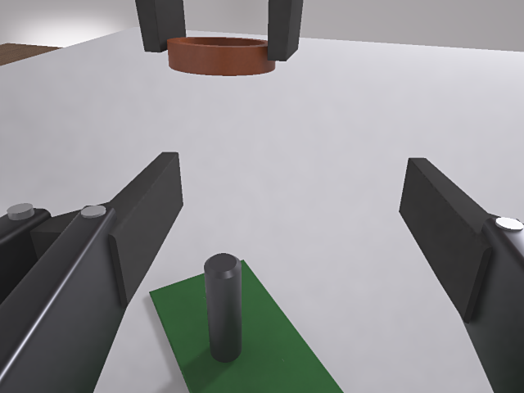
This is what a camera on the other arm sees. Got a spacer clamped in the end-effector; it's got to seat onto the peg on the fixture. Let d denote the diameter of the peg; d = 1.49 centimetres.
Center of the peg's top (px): (222, 262)
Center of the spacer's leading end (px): (222, 67)
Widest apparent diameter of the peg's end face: 28 px
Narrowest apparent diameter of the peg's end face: 19 px
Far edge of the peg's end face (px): (222, 253)
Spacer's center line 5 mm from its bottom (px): (222, 49)
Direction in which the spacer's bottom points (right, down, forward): [-0.04, 0.89, 0.45]
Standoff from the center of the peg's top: 73.3 mm
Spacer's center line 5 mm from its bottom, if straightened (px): (222, 49)
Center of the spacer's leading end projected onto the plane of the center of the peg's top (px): (228, 250)
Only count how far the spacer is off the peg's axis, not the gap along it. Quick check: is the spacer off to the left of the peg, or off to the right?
It's off to the right.
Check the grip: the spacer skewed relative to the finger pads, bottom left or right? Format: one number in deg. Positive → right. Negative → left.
0
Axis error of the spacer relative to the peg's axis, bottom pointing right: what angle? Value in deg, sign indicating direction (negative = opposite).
-1
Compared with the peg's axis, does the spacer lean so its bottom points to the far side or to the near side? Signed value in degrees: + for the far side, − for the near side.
-5
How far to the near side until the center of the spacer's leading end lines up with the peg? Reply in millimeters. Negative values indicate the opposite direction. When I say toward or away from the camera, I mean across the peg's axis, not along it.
6.6
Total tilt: 5°
